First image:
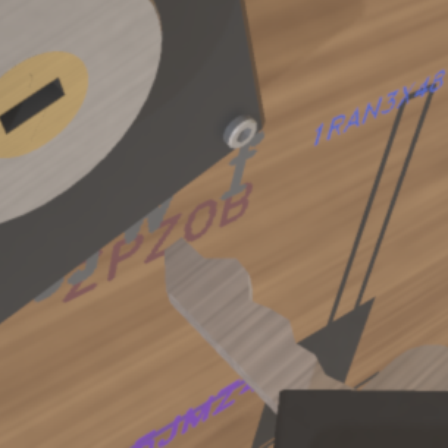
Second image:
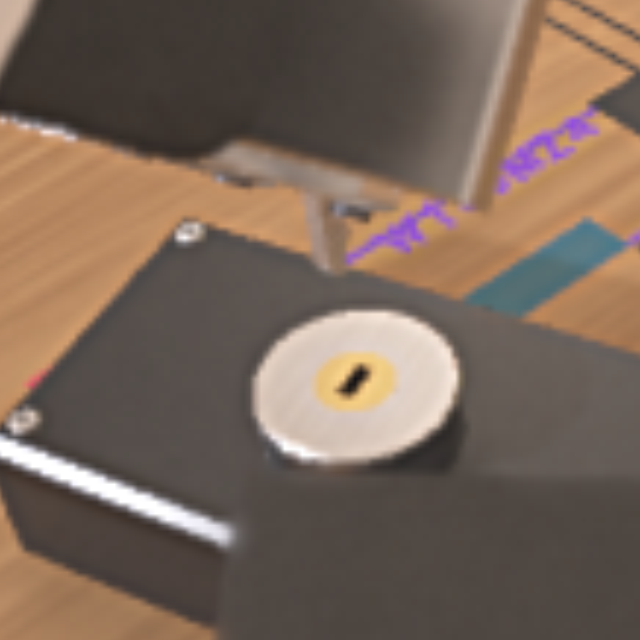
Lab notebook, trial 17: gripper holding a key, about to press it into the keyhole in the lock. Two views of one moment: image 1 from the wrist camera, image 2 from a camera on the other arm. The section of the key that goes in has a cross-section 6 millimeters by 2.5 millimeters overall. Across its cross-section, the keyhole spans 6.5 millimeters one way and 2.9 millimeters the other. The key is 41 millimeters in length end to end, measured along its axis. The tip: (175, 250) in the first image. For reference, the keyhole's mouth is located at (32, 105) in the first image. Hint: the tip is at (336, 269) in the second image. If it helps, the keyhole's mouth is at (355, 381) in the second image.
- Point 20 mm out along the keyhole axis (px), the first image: (165, 240)
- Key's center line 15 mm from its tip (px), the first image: (291, 368)
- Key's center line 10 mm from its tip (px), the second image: (327, 211)
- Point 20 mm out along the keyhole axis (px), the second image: (337, 276)
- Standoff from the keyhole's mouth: 21 mm
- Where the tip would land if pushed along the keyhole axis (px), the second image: (355, 381)
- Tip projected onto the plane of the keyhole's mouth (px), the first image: (32, 105)
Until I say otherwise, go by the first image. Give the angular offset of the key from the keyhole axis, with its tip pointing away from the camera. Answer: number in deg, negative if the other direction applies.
0
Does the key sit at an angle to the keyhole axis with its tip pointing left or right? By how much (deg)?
0°
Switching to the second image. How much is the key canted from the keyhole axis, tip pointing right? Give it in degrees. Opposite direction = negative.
0
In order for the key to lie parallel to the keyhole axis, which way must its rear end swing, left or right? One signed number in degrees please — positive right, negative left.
0
